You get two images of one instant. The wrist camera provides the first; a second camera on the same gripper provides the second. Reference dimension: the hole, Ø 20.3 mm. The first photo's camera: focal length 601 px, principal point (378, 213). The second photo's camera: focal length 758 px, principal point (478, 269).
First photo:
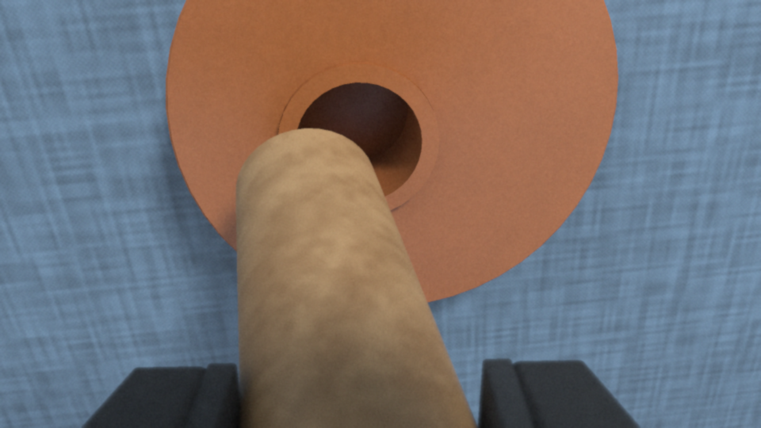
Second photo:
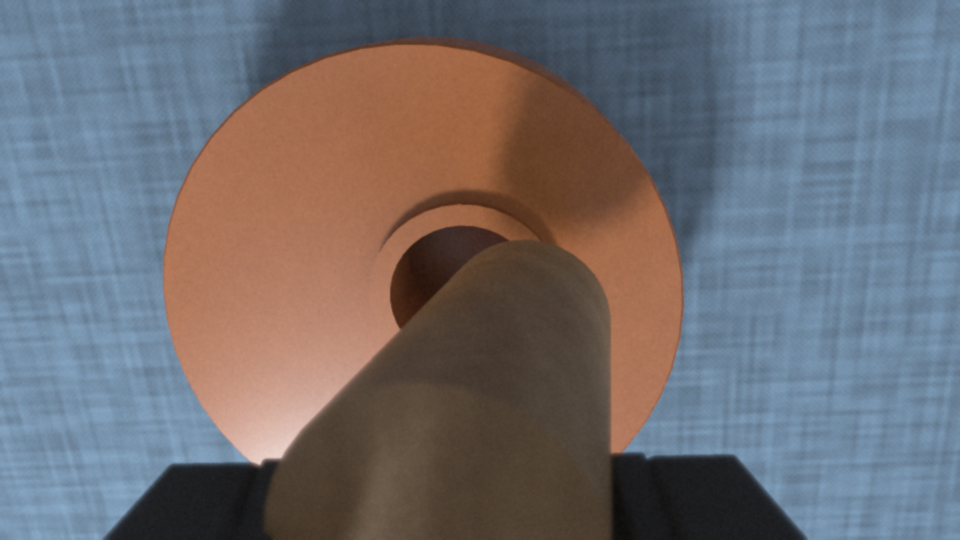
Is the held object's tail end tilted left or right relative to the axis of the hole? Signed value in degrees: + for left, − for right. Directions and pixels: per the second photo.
7
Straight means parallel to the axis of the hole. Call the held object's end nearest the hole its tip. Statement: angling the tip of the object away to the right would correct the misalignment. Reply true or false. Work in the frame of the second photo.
false
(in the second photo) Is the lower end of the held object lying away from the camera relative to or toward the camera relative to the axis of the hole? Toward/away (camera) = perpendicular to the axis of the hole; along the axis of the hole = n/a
toward
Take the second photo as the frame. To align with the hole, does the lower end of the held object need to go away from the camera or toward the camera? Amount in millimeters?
away, 2.6 mm
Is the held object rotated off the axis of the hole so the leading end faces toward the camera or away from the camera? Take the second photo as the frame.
away
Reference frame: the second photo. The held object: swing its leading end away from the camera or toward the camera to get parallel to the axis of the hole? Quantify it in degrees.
toward, 7°
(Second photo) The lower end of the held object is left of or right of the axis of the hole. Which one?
right
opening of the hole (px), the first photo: (359, 145)
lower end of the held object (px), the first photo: (307, 192)
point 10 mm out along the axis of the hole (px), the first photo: (363, 169)
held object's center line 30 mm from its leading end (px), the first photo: (339, 346)
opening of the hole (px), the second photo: (464, 297)
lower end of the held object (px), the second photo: (525, 322)
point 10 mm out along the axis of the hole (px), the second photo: (458, 326)
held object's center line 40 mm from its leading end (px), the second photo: (460, 480)
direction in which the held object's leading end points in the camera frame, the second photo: [0.17, -0.19, 0.97]
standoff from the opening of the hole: 13.0 mm
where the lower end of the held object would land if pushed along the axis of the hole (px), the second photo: (524, 284)
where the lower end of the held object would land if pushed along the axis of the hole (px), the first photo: (309, 158)
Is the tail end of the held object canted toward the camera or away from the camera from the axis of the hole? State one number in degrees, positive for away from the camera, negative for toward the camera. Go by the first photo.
7
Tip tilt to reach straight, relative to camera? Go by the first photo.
7° away from the camera.
